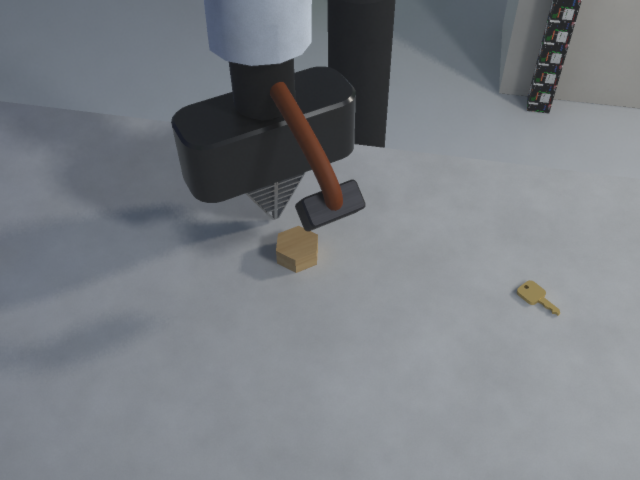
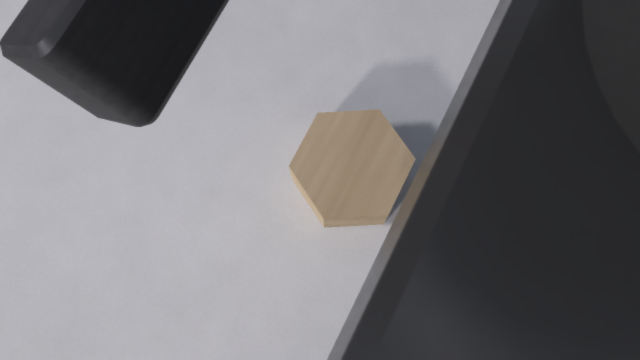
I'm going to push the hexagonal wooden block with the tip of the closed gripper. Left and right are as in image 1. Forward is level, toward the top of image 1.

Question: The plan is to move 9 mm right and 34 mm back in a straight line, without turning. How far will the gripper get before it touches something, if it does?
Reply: About 28 mm
